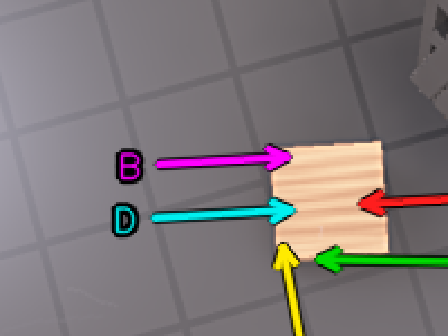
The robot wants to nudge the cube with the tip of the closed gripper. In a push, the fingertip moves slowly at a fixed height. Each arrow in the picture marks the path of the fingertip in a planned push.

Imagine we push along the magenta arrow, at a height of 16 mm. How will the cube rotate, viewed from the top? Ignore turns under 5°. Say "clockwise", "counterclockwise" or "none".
clockwise
